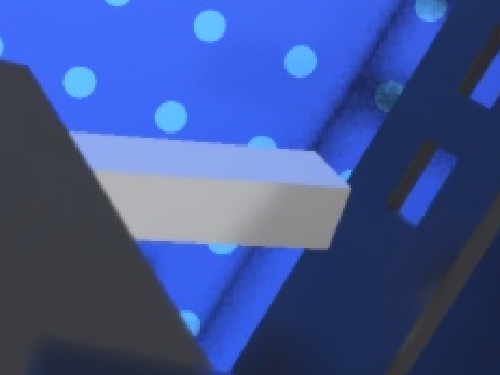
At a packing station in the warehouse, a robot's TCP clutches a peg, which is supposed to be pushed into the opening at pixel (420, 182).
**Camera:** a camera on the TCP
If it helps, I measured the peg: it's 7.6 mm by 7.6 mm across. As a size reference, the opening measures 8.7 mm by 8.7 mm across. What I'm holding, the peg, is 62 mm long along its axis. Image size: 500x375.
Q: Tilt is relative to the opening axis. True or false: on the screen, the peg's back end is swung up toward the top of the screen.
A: False

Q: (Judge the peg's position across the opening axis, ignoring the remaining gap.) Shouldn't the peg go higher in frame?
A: Yes

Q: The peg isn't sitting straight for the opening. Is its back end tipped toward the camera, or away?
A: Toward

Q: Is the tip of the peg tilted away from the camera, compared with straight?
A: Yes

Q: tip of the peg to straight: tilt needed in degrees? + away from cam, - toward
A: -16°

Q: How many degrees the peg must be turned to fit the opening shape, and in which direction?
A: 10° counterclockwise

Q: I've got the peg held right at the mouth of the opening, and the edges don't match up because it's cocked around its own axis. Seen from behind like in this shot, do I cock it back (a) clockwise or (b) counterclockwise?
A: b

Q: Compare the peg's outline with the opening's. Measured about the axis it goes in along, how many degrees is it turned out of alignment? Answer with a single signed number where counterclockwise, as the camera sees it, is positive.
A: -10 degrees

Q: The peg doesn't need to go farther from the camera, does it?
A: No, it doesn't.

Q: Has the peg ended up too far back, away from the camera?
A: Yes

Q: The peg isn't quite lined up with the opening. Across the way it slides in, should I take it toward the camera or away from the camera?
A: toward
